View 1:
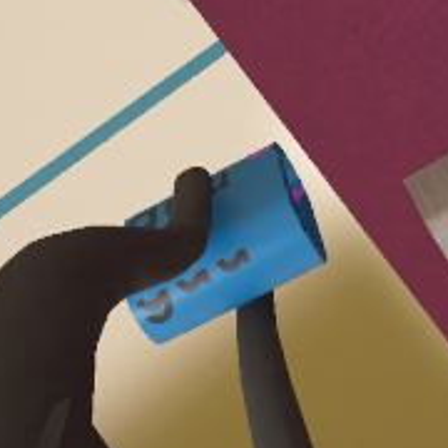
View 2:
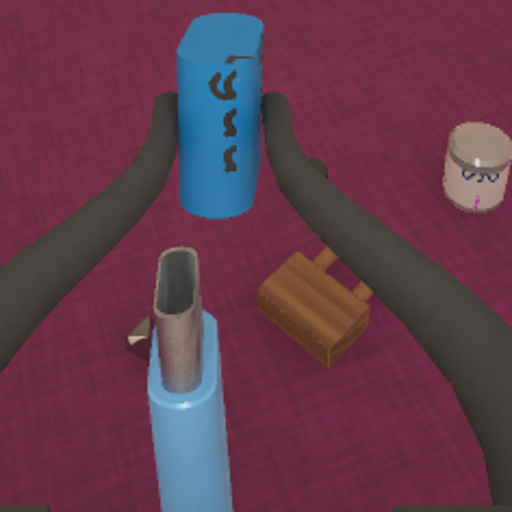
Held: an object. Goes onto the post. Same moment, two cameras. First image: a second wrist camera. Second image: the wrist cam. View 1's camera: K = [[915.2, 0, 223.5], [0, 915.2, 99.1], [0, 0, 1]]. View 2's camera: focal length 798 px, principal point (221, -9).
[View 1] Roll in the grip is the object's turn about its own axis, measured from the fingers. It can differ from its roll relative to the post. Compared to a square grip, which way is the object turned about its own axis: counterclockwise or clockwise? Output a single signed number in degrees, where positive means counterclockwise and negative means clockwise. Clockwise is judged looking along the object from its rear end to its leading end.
-7.9

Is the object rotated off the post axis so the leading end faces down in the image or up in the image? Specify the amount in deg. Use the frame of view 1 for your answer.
Down, 3.6 degrees

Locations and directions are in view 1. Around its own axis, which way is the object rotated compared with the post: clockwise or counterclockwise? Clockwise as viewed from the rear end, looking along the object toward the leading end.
Clockwise

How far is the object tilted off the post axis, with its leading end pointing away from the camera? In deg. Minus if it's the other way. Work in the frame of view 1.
1.5

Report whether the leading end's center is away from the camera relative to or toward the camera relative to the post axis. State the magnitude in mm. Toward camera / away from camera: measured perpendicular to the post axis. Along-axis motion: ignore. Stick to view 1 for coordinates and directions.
Away, 4 mm

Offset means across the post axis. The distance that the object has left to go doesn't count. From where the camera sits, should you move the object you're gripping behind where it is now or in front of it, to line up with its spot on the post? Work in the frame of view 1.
In front

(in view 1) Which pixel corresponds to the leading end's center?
(300, 198)

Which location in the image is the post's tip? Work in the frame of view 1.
(425, 218)

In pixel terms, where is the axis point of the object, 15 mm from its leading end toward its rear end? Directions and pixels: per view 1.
(217, 240)

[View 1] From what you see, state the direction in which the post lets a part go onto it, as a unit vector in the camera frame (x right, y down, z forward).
[0.84, -0.52, -0.15]

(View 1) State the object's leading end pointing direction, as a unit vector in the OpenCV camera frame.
[0.87, -0.47, -0.14]

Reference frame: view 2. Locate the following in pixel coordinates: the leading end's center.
(222, 180)

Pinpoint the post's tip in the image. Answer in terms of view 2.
(176, 280)

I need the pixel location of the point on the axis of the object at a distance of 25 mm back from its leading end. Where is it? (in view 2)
(222, 56)

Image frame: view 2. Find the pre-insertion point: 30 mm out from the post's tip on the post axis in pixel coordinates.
(161, 133)

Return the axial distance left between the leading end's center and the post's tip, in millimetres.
15 mm

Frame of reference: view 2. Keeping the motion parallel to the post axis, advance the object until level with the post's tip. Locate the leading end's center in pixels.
(227, 249)

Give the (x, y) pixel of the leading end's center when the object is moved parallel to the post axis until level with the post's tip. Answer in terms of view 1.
(383, 149)

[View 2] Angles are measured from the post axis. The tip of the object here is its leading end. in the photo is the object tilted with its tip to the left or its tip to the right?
left

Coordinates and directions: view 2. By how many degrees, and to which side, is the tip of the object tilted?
3.9° to the left
